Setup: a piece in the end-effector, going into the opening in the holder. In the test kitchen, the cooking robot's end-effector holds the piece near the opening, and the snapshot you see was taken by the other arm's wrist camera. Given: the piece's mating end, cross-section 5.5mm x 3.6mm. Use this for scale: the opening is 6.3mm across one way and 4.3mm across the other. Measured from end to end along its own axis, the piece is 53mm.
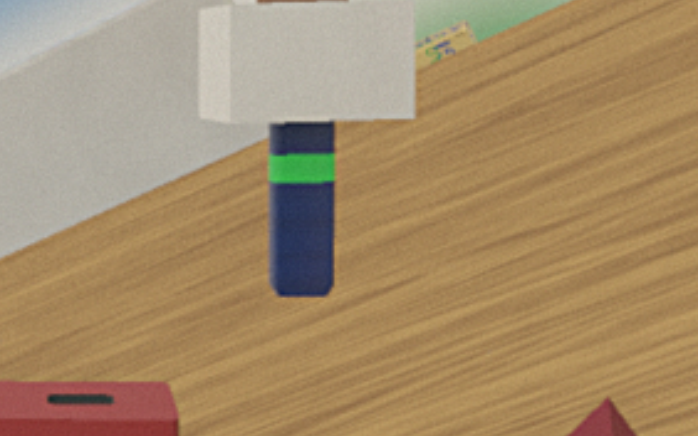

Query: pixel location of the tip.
(301, 295)

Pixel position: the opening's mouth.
(80, 399)

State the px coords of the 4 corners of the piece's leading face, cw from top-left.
(274, 293), (321, 292), (329, 296), (280, 297)

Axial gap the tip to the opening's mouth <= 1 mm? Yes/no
no

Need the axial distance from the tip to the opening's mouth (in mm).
10

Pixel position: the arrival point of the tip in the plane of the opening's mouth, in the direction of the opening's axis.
(298, 399)

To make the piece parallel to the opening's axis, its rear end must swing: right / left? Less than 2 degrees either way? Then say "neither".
neither

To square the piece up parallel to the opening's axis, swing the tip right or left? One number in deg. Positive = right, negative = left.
-1.3

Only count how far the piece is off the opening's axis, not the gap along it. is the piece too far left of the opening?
no

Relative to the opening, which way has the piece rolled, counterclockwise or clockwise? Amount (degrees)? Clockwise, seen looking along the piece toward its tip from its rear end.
4.6 degrees counterclockwise

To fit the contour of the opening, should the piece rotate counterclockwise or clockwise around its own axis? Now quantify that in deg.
4.6 degrees clockwise

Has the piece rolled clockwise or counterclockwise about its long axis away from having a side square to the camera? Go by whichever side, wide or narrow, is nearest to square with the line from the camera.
counterclockwise
